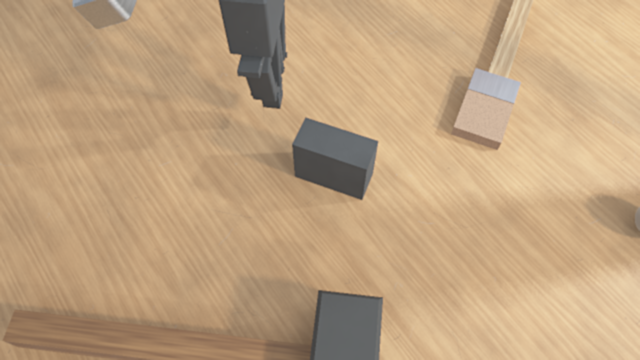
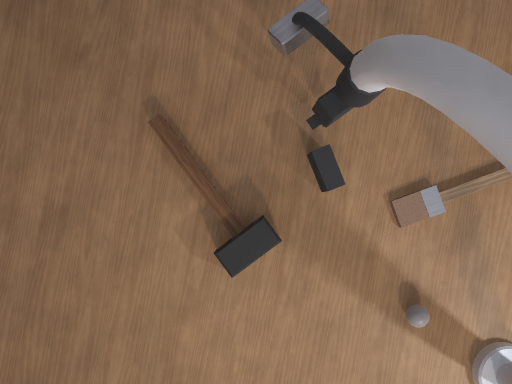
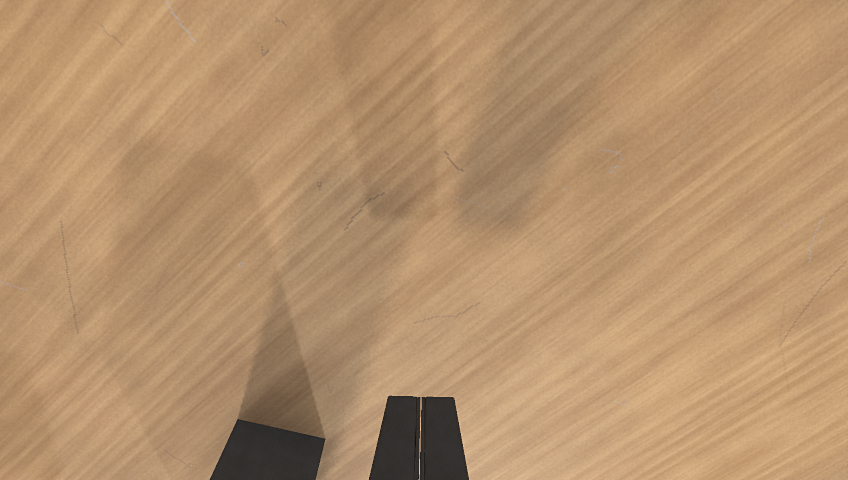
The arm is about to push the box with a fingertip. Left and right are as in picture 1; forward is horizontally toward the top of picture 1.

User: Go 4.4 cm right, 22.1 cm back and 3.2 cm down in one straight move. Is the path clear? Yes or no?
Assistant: No
